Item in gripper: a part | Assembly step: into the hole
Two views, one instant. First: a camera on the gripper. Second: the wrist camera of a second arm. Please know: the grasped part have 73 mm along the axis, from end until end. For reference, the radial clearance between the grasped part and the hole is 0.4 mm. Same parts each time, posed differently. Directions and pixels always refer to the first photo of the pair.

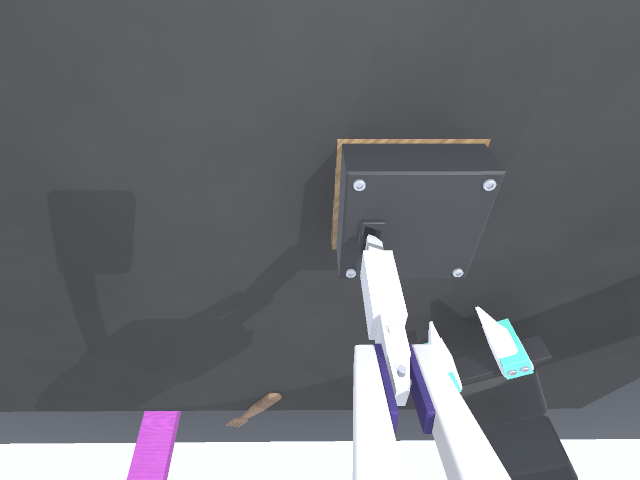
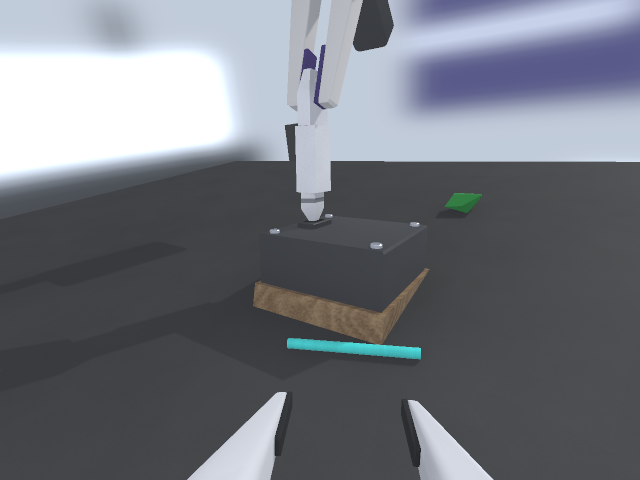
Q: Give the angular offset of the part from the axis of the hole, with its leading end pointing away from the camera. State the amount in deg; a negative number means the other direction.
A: 0
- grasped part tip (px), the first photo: (371, 239)
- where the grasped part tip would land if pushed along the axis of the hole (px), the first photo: (371, 239)

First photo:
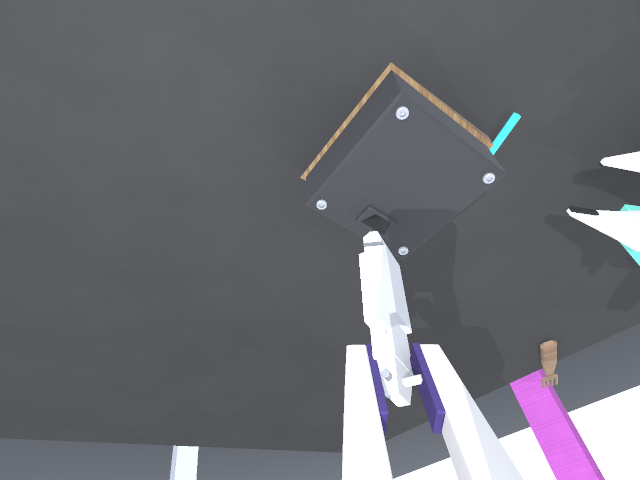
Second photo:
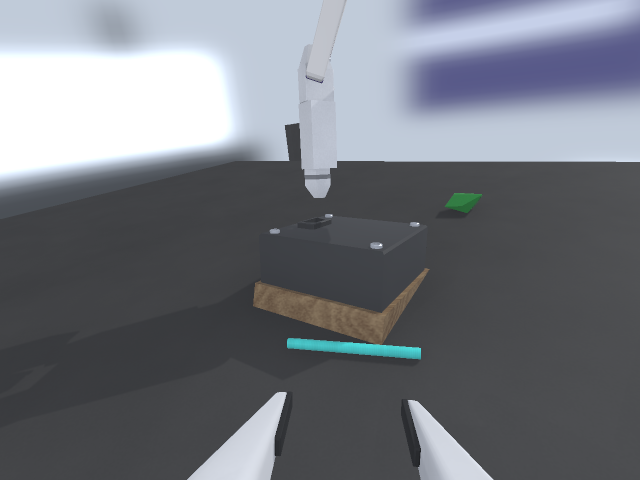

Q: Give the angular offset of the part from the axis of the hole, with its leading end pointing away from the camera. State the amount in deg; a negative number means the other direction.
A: -1
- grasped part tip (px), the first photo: (375, 234)
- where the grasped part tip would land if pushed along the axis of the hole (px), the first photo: (372, 218)

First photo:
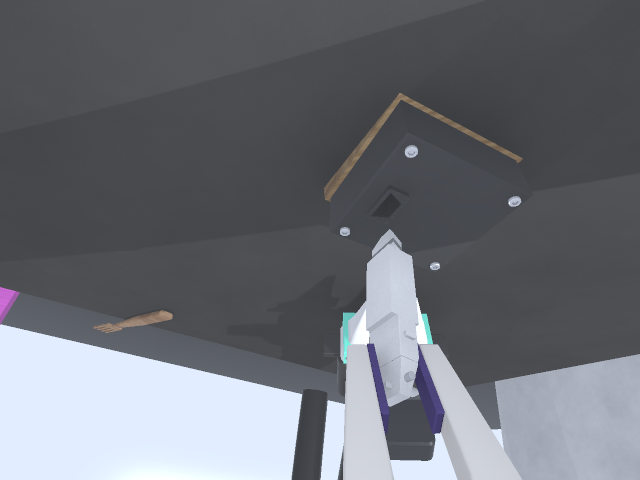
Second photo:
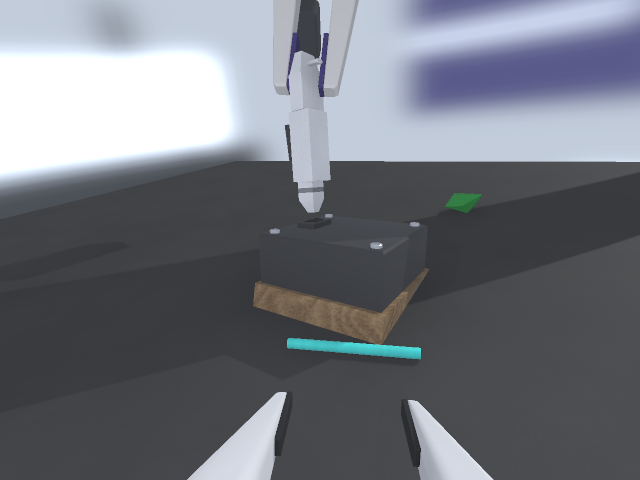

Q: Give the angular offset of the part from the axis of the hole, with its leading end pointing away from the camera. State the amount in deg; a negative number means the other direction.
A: 5
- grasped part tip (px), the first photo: (387, 234)
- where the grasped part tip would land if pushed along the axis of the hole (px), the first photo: (386, 224)

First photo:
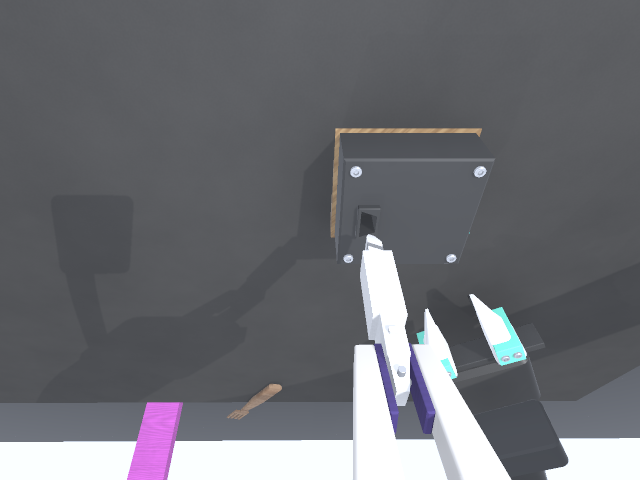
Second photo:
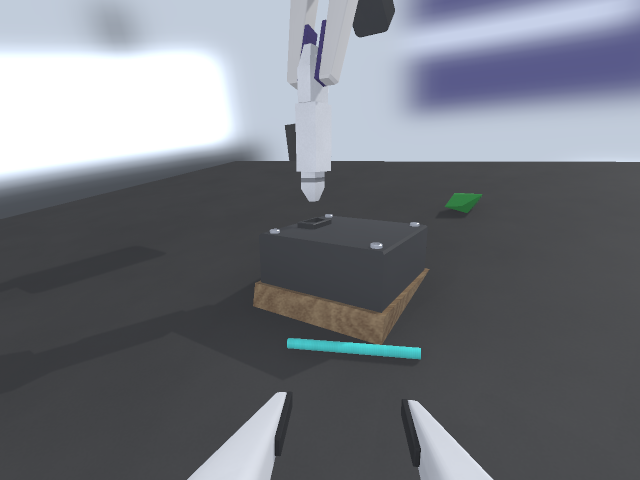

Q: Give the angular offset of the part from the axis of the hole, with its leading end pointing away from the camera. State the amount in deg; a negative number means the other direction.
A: 0
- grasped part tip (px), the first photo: (370, 239)
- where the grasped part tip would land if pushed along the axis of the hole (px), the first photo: (368, 224)

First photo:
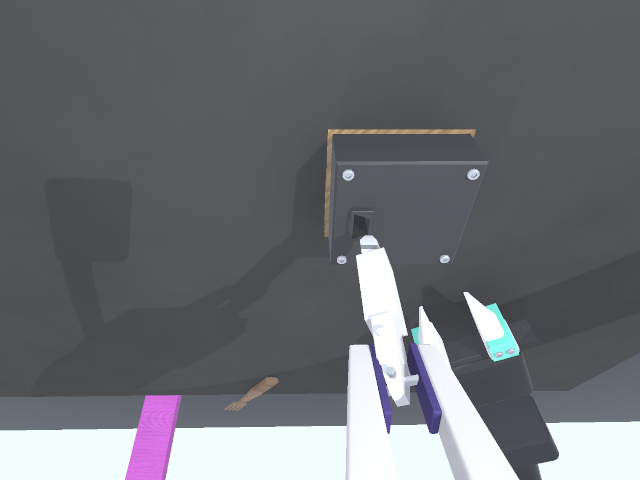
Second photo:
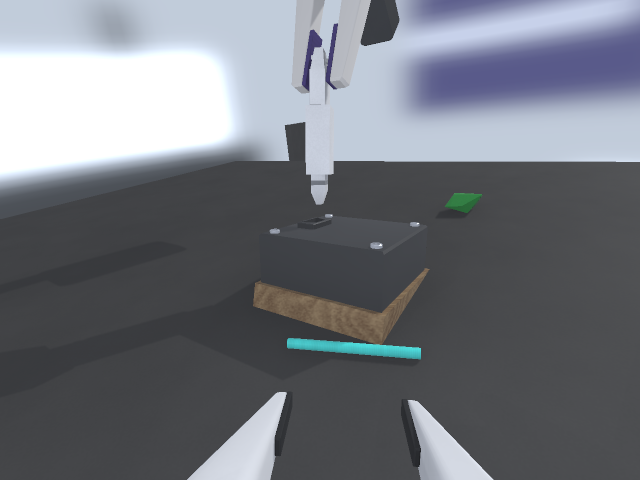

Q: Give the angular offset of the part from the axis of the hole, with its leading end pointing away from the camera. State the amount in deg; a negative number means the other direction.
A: 2
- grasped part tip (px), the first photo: (370, 239)
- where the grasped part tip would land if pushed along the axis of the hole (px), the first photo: (367, 226)
